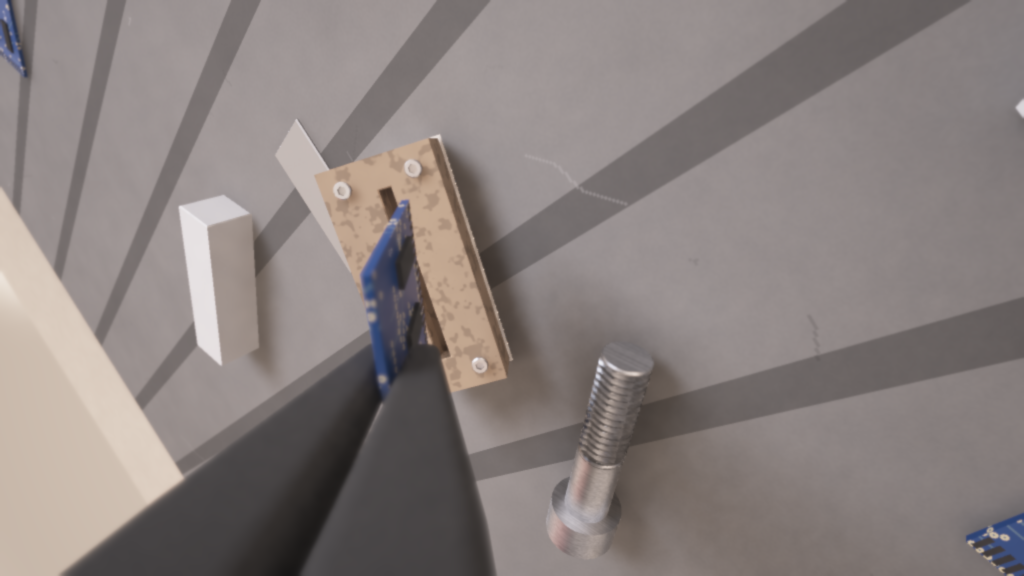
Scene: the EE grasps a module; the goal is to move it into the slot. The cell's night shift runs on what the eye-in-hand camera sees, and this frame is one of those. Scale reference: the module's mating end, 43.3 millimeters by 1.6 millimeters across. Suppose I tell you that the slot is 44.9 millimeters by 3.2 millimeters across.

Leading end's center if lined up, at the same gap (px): [402, 292]
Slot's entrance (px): [416, 277]

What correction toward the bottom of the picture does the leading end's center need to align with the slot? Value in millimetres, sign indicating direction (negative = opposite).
-0.5
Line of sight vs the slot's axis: 19°

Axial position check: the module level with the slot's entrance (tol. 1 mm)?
No
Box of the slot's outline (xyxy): [378, 186, 451, 360]
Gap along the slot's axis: 14.7 mm

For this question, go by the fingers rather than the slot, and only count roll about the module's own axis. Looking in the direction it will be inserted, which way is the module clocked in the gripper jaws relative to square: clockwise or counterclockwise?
Counterclockwise
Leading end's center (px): [418, 295]
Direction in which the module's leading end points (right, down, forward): [-0.04, -0.39, 0.92]
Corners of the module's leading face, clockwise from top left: [401, 201], [409, 200], [432, 377], [425, 377]

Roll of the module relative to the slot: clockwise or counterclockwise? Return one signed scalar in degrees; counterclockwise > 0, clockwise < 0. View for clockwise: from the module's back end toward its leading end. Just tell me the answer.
-14

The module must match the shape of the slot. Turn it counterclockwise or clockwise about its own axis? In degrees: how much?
Counterclockwise, 14°
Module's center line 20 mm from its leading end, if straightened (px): [396, 324]
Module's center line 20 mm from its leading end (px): [406, 338]

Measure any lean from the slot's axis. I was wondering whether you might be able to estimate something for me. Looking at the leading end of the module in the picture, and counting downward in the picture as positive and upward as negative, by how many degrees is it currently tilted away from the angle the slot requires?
-8°

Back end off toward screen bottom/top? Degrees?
Toward screen bottom, 8°

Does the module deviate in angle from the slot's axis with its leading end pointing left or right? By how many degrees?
Left, 5°

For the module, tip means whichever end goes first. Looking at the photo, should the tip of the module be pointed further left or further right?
It should be pointed further right.

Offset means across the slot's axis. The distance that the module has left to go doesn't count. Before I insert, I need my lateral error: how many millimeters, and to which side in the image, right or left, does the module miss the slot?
3.6 mm, right

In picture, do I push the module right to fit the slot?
No
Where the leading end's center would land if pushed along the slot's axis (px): [430, 279]
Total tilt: 10°
